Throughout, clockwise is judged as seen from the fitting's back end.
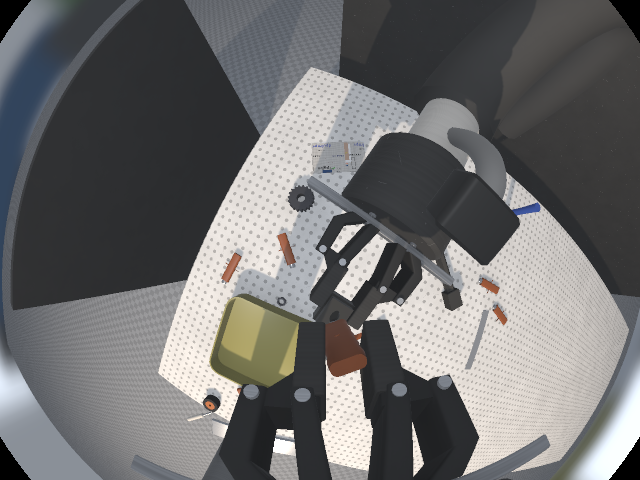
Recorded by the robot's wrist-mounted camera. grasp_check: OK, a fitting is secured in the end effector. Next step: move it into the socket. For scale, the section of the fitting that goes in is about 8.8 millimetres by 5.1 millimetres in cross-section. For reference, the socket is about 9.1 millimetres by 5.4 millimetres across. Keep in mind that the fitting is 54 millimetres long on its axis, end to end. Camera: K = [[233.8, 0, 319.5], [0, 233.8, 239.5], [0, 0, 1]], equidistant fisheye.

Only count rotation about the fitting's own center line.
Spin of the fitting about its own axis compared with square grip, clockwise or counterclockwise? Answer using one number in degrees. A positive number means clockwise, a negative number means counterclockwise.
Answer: -19
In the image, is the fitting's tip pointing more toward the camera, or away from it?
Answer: away
